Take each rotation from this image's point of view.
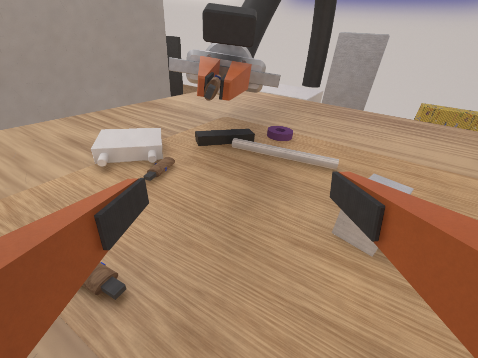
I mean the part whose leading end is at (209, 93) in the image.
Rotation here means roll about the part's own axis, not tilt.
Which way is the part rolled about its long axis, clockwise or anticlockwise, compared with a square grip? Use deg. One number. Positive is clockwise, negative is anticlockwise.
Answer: +18.5
